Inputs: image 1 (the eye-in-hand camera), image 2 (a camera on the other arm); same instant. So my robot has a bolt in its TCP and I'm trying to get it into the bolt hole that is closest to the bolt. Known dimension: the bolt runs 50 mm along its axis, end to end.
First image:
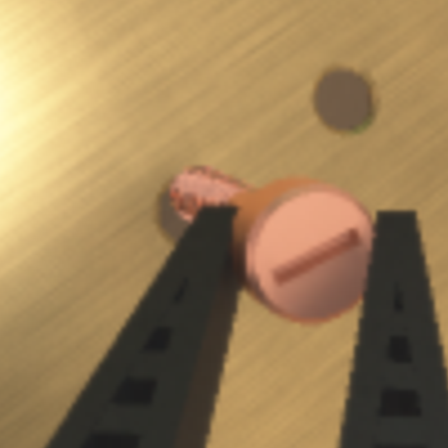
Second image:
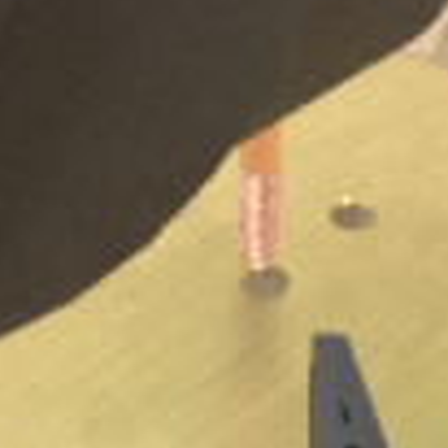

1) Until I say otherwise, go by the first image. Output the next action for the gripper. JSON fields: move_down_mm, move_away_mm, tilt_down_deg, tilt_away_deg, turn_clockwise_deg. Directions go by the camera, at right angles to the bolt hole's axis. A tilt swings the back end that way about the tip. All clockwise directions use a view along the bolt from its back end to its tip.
{"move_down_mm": 2.7, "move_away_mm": 0.7, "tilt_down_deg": -8, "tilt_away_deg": 2, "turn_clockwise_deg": 0}
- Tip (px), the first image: (198, 192)
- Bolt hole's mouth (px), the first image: (191, 212)
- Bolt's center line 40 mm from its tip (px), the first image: (288, 241)
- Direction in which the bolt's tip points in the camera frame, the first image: [-0.42, -0.21, 0.88]
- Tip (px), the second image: (257, 251)
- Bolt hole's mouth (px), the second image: (263, 280)
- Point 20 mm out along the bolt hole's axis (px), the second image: (266, 202)
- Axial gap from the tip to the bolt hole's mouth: 0.55 cm
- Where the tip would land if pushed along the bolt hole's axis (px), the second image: (257, 272)
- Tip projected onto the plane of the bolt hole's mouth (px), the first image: (186, 192)
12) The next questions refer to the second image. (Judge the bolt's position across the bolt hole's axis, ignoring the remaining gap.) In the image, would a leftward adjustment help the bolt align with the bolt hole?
No
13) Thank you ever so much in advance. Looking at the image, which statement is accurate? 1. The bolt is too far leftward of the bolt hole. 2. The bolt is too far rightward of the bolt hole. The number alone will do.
1
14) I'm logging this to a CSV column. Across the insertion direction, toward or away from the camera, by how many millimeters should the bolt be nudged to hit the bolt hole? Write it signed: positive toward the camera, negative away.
2.4
